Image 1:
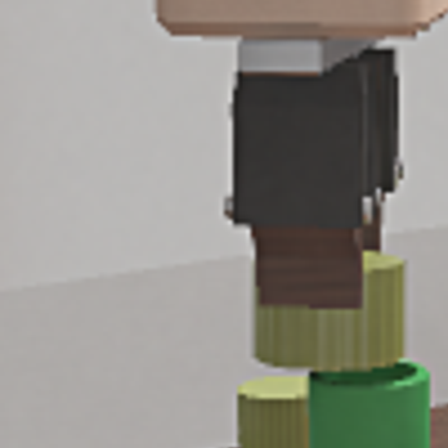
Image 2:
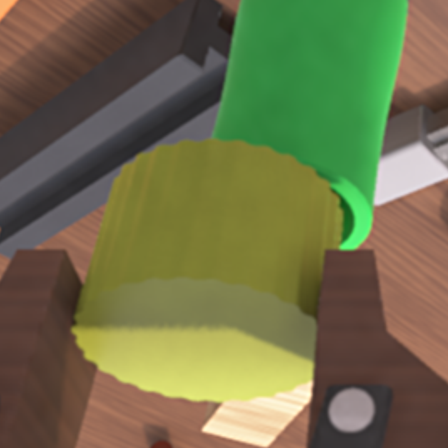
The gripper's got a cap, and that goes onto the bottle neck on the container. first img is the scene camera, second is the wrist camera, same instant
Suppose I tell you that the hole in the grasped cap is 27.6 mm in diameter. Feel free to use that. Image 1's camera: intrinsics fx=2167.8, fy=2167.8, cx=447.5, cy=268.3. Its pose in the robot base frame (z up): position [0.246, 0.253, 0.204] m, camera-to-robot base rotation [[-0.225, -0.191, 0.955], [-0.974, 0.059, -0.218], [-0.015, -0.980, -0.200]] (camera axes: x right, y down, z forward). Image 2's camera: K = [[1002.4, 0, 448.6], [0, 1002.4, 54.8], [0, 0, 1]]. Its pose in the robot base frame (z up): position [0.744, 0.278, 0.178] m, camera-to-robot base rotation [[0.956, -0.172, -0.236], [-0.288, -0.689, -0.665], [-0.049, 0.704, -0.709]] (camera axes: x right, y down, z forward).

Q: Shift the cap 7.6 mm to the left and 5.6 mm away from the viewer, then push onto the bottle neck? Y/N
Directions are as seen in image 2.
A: No. That move goes the wrong way. Tilt the cap's tail end 3° to the left, pivoting on its leading end. Move the cap 7.6 mm to the right and 5.6 mm away from the viewer. Then guide it straight on.
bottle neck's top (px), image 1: (368, 371)
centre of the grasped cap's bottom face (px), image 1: (329, 356)
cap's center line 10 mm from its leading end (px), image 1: (329, 308)
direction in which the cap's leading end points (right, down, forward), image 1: [-0.01, 0.99, 0.15]
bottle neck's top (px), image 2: (283, 215)
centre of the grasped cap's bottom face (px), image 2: (228, 210)
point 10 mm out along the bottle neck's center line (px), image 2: (271, 274)
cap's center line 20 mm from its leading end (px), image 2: (203, 344)
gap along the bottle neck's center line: 4.9 mm
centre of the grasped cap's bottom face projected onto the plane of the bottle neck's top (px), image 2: (235, 182)
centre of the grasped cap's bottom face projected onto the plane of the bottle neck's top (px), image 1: (329, 378)
